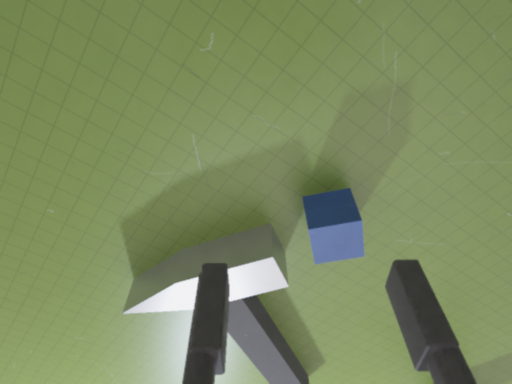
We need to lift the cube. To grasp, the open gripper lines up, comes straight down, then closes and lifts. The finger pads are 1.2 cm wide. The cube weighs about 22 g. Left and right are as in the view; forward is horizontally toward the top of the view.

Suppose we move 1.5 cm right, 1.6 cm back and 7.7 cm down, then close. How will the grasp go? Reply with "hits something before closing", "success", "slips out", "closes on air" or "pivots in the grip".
closes on air

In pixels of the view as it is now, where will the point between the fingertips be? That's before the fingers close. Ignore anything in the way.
(315, 182)

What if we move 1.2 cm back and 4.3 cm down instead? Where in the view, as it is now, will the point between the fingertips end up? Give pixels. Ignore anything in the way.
(294, 219)

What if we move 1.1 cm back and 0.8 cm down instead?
(303, 278)

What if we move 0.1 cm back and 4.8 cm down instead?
(295, 194)

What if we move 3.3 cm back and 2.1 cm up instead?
(307, 380)

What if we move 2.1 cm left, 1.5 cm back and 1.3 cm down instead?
(250, 273)

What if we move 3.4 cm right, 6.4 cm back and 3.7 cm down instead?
(350, 296)

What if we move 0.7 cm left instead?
(289, 275)

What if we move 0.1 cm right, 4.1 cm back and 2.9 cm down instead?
(294, 281)
